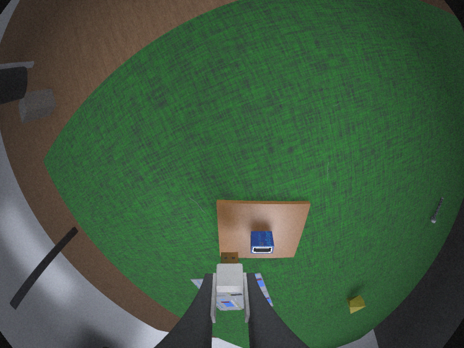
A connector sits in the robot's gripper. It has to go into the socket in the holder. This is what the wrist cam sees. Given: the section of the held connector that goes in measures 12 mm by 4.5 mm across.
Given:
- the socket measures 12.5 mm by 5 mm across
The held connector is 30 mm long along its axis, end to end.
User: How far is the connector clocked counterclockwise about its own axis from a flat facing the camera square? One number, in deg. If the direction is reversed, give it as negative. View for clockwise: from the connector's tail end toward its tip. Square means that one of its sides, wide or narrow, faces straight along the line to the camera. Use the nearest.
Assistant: 0.0
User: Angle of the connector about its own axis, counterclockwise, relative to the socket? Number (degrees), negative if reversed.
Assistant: 0.0
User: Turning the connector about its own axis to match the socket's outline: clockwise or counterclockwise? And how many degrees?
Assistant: 0.0°
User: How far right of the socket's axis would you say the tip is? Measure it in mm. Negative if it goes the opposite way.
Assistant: -23.1
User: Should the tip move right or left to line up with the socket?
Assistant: right
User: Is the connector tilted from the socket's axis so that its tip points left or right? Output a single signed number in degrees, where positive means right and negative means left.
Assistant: -5.5
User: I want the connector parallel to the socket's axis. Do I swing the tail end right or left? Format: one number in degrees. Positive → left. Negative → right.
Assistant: 5.5
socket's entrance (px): [262, 249]
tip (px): [229, 254]
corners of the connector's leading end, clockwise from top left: [220, 252], [237, 251], [237, 255], [221, 256]
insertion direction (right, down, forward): [0.09, -0.40, 0.91]
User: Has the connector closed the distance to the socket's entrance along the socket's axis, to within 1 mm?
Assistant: yes
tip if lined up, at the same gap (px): [262, 250]
